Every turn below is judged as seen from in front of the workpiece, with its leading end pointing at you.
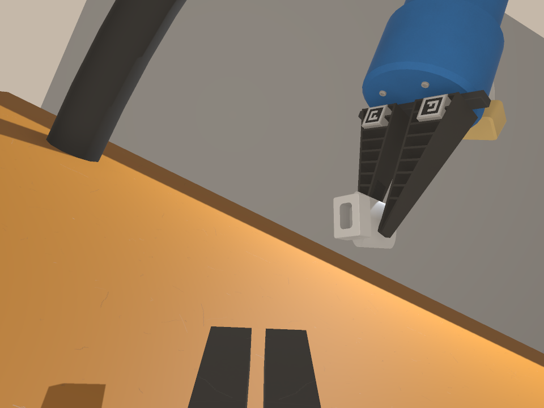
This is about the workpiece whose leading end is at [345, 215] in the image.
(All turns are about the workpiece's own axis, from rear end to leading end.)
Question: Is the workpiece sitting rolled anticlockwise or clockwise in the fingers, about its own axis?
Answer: Anticlockwise

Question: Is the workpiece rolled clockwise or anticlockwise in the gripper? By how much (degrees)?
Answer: 12 deg anticlockwise
